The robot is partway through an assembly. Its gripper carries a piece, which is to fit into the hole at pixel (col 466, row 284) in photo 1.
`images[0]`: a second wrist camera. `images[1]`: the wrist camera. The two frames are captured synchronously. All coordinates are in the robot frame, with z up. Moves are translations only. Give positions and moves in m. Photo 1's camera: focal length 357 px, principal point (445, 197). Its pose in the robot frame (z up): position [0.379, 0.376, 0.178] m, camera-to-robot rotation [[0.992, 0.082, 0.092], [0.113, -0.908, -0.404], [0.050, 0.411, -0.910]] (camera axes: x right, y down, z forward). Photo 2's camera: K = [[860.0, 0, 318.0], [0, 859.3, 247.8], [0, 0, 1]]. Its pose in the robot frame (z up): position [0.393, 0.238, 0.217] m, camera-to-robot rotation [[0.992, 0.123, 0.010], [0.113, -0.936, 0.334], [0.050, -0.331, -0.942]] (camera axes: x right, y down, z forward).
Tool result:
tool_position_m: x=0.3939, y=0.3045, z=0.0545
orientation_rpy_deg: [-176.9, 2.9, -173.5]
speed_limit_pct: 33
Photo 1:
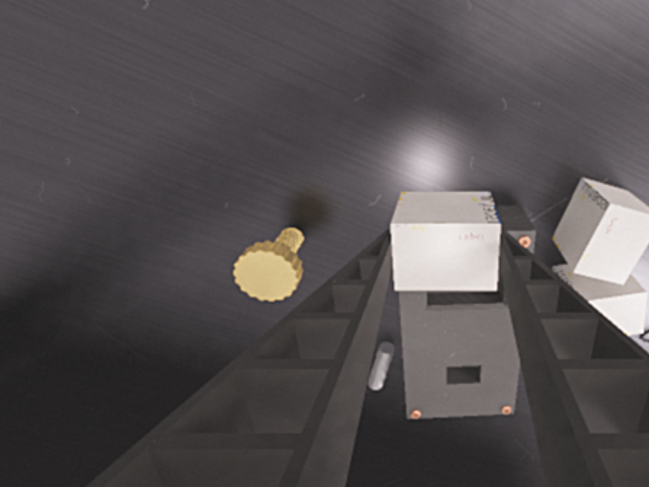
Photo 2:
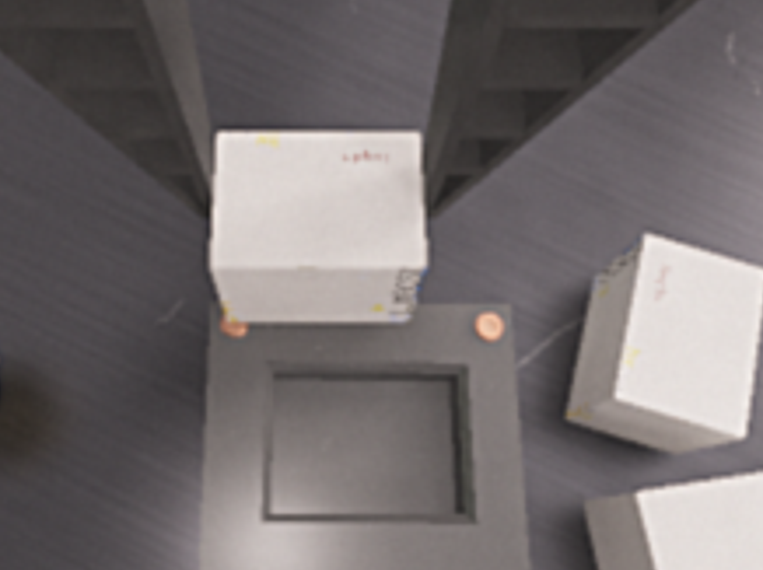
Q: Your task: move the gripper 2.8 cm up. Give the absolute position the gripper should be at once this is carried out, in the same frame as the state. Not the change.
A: x=0.3939, y=0.3045, z=0.0825
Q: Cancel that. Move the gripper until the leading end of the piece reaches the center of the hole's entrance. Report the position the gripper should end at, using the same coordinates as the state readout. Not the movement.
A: x=0.4092, y=0.2667, z=0.0511
